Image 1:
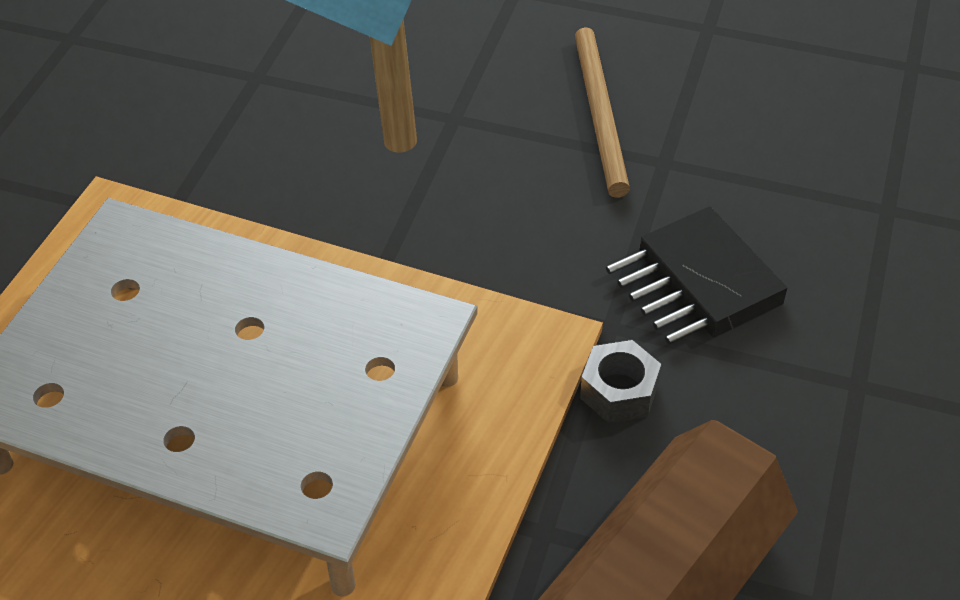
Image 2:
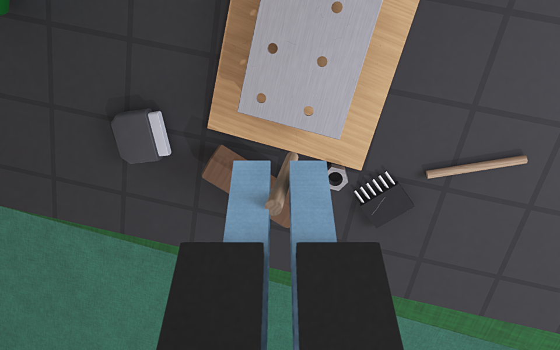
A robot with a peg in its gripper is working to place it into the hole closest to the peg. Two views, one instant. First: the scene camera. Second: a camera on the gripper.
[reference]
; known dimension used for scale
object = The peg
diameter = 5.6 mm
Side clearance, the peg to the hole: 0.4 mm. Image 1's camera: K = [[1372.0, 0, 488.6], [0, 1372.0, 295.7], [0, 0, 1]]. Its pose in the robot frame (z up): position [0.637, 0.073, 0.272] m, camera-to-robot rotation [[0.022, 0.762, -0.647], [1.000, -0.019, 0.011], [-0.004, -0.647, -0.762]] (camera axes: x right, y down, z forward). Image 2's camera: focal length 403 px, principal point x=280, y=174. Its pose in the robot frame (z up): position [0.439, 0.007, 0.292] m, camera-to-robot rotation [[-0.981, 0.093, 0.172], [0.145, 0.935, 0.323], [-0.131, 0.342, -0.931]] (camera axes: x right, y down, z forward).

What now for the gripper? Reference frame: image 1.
Tilt the peg's rear end 2.2° right, pivoting on its leading end. Move the peg 7.6 mm left and 4.9 mm farther from the camera. Then push it straight in.
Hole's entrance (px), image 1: x=380, y=368
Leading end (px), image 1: x=400, y=141
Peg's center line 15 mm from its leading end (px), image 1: x=392, y=72
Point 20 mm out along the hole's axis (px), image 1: x=373, y=307
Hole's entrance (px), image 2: x=308, y=111
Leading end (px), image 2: x=292, y=157
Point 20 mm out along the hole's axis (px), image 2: x=306, y=117
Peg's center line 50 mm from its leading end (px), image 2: x=278, y=194
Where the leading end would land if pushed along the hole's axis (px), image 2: x=303, y=124
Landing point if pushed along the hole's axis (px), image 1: x=418, y=384
